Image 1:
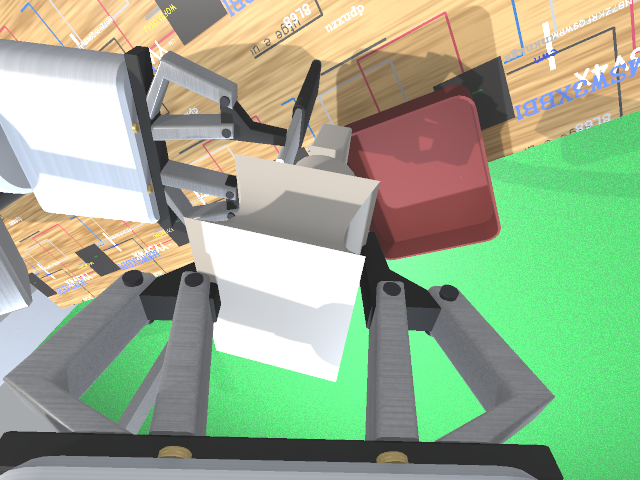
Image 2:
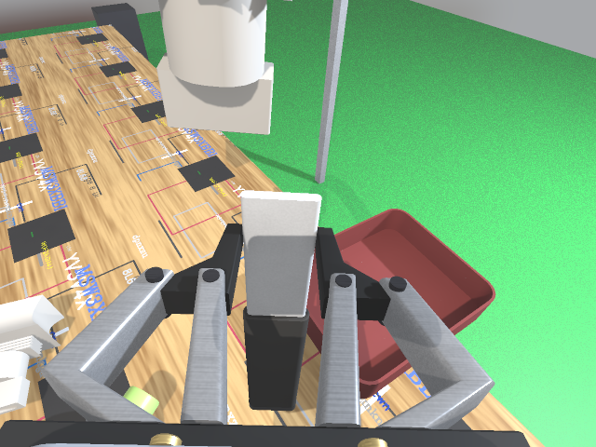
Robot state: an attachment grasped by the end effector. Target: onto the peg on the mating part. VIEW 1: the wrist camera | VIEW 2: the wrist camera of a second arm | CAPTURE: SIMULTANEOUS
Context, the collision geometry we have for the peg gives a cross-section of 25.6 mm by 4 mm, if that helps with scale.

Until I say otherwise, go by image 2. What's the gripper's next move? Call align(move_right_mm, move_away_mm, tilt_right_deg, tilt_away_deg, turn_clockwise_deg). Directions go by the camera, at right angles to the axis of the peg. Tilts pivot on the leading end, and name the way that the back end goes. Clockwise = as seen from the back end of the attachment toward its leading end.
align(18.9, -27.2, -2, 7, 3)
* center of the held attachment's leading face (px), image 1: (333, 162)
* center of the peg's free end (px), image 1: (278, 182)
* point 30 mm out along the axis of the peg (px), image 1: (265, 218)
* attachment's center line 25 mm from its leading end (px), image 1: (319, 196)
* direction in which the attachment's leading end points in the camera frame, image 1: [0.24, -0.66, 0.71]
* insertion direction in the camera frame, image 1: [0.11, -0.65, 0.75]
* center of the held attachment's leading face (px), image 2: (221, 121)
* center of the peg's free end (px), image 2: (281, 195)
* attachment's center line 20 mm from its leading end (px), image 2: (217, 62)
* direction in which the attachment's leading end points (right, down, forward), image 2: [-0.11, 0.66, 0.74]
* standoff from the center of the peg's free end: 0.012 m
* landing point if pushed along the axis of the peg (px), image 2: (224, 153)
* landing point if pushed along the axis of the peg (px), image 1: (334, 149)
